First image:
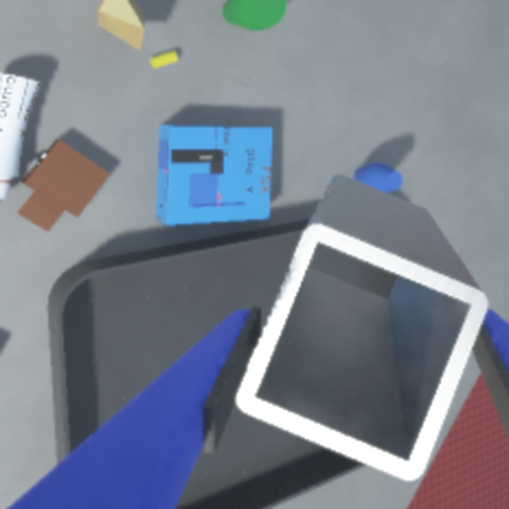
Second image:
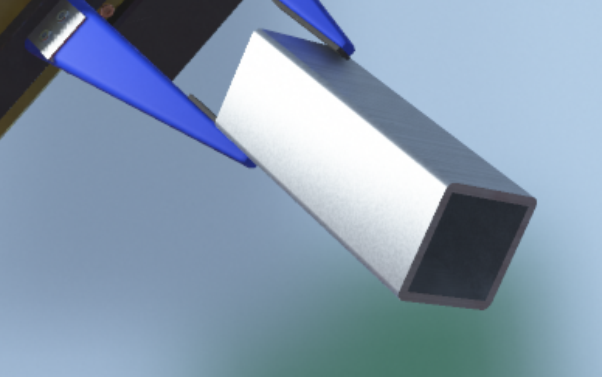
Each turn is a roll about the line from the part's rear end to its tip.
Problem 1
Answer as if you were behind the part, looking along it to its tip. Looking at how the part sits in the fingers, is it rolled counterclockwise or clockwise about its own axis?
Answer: Clockwise
